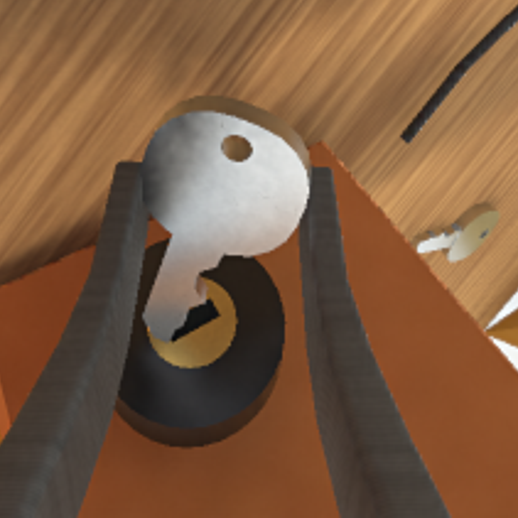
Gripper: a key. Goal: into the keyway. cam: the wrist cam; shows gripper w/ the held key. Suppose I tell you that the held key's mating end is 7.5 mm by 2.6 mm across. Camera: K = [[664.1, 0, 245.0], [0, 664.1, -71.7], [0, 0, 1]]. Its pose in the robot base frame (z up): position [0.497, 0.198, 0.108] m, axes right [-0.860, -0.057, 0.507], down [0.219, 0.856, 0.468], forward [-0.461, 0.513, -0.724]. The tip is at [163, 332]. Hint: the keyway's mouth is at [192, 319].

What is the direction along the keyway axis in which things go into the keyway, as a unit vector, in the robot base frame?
[0.00, 1.00, 0.00]
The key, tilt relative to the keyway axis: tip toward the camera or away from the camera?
toward
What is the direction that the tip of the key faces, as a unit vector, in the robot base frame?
[0.28, 0.96, -0.01]
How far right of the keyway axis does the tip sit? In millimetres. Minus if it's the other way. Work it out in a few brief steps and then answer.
Tip at [163, 332], keyway at [192, 319]
Gap along the axis ≈ 1.3 mm
Pushed straight in, it lands at [163, 336]
Its miss has a component of 28.3 px left
Scale that way ≈ 6.71 px/mm
Offset = 28.3 / 6.71 = 4.2 mm
Answer: -4.2
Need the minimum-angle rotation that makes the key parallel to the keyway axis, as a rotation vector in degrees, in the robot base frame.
[1, 0, 16]
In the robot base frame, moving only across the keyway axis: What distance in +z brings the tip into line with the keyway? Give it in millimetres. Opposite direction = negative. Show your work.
Move right ≈ 4.2 mm, along [-0.90, 0.00, 0.44]
Move away from the camera ≈ 2.3 mm, along [-0.44, 0.00, -0.90]
z: 4.2 × 0.44 + 2.3 × -0.9 = -0.2 mm
Answer: -0.2
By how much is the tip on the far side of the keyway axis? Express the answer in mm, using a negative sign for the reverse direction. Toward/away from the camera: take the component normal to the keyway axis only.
-2.3
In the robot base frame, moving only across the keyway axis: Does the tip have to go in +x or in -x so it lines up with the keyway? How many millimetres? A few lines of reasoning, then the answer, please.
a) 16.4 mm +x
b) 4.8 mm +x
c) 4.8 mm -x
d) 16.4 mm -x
Move right ≈ 4.2 mm, along [-0.90, 0.00, 0.44]
Move away from the camera ≈ 2.3 mm, along [-0.44, 0.00, -0.90]
x: 4.2 × -0.9 + 2.3 × -0.44 = -4.8 mm
Answer: c
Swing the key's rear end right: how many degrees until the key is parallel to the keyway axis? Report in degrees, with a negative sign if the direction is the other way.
-15
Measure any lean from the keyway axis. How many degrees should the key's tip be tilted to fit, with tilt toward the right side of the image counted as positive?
15°
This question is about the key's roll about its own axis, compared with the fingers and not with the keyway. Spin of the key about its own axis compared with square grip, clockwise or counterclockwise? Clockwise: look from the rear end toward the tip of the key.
clockwise
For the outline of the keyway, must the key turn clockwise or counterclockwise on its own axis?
counterclockwise
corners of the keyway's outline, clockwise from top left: [163, 323], [210, 298], [220, 316], [172, 343]
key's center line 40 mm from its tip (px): [245, 122]
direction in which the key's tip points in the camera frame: [-0.30, 0.88, 0.37]
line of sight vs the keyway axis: 29°
